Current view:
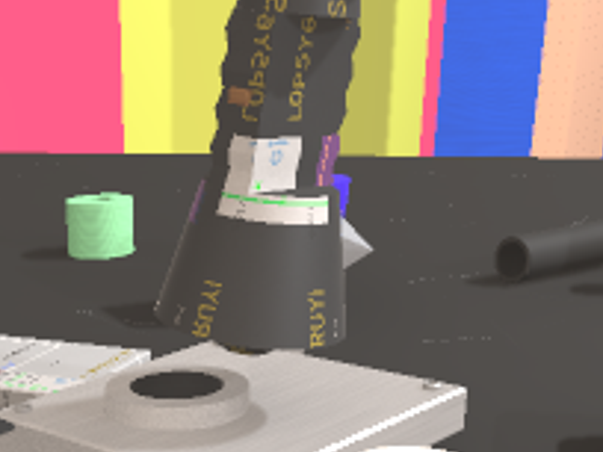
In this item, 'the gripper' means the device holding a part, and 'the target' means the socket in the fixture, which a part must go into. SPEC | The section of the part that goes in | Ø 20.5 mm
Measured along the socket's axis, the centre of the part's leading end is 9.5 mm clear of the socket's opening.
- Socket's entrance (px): (176, 384)
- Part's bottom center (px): (245, 347)
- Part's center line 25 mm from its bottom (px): (264, 228)
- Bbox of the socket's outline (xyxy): [129, 371, 224, 399]
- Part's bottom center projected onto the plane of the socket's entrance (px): (244, 391)

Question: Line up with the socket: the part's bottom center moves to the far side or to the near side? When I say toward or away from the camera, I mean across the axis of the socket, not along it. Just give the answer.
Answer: Far side

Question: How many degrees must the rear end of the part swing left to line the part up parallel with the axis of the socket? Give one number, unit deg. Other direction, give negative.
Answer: 7.7
